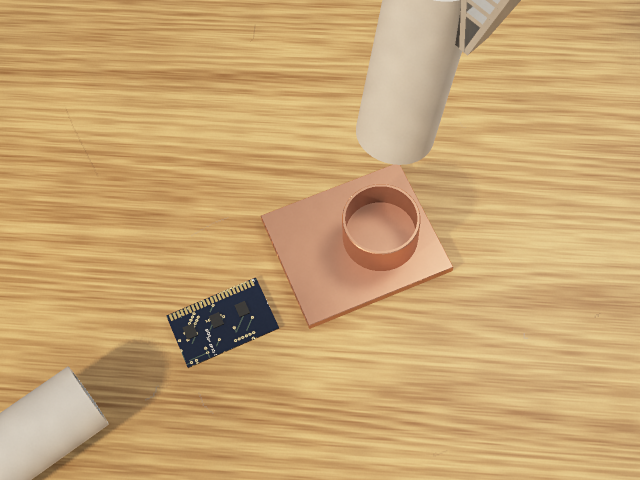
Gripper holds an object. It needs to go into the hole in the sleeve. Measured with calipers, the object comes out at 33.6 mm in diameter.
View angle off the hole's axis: 26.2°
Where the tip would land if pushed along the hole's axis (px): (389, 215)
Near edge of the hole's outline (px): (379, 250)
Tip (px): (394, 133)
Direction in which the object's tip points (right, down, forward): [-0.11, 0.56, 0.82]

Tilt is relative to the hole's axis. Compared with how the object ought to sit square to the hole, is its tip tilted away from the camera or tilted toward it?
Toward it

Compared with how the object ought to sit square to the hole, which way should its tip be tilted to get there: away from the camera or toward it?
Away from the camera
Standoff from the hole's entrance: 77.9 mm
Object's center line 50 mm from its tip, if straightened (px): (399, 65)
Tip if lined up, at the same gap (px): (384, 136)
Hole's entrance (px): (381, 218)

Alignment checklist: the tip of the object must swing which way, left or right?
right

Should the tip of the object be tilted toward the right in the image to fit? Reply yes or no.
yes
